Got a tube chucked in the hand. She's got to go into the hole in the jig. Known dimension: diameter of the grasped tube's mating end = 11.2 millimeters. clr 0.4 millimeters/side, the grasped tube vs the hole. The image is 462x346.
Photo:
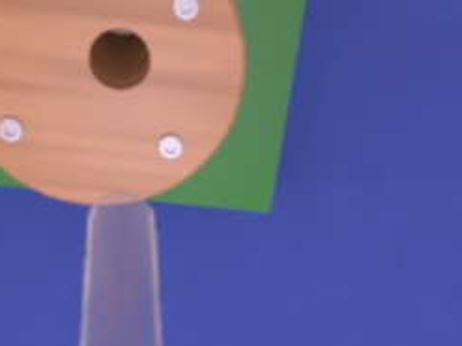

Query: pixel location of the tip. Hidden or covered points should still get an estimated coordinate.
(121, 220)
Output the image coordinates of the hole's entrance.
(119, 59)
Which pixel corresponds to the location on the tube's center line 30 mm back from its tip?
(121, 309)
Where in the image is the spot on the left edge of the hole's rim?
(88, 57)
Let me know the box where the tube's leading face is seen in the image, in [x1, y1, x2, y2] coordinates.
[91, 192, 151, 248]
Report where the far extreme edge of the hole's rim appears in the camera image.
(118, 90)
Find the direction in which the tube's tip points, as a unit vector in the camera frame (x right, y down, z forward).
[-0.07, -0.59, 0.80]
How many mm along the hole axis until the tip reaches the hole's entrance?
44.6 mm
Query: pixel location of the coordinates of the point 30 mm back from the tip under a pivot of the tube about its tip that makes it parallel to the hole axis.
(117, 311)
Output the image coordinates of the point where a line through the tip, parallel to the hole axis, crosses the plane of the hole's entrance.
(125, 121)
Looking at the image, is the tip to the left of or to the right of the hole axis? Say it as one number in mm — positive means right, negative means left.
1.7
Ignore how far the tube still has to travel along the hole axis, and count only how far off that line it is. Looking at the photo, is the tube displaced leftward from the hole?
No
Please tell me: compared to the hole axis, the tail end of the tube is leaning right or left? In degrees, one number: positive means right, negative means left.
1
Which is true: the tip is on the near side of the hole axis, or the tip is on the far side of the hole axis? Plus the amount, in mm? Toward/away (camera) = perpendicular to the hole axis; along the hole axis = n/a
far side, 12.1 mm
